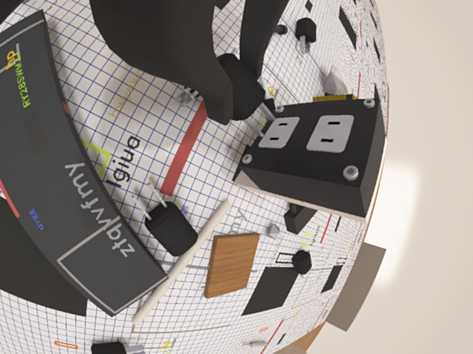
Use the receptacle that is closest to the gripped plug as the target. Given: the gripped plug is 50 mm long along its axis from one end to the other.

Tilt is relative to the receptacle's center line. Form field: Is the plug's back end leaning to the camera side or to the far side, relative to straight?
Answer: The back end leans 3° to the camera side.

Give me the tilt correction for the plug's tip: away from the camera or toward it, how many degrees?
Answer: Toward the camera, 3°

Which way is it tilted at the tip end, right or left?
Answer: right

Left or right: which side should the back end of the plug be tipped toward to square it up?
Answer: Right

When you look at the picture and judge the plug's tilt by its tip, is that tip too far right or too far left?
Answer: The tip is too far right.

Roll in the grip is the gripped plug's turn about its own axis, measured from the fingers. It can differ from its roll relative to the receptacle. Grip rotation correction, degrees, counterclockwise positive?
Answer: +15°

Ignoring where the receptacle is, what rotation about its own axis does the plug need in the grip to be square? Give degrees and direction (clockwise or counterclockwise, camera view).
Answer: 15° counterclockwise

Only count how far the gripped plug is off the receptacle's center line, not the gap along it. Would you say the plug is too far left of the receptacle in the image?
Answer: Yes

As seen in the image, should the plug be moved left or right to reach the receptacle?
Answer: Right

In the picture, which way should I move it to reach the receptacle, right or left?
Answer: right

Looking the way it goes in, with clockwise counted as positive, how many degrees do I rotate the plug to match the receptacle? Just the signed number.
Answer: -15

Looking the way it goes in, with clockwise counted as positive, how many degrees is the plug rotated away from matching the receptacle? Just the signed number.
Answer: +15

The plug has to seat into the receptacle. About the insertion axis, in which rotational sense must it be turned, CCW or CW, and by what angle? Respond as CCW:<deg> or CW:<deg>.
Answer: CCW:15
